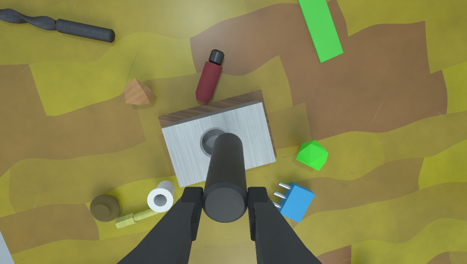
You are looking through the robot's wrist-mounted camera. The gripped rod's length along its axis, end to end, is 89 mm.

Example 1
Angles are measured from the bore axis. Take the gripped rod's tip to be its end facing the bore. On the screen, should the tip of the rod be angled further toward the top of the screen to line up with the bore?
No

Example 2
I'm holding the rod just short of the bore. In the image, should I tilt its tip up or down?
Down

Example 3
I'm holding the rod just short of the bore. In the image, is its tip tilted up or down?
Up

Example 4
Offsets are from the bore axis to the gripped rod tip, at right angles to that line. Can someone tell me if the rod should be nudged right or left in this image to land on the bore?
It should be nudged left.

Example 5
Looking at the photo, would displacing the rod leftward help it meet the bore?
Yes

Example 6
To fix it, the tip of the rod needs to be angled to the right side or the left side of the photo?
It needs to be angled to the left side.

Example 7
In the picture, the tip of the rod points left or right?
right

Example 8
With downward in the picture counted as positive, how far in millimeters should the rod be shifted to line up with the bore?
+1.4 mm

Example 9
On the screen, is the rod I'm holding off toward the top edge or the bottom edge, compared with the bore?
top

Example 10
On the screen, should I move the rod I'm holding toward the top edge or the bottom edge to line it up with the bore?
bottom
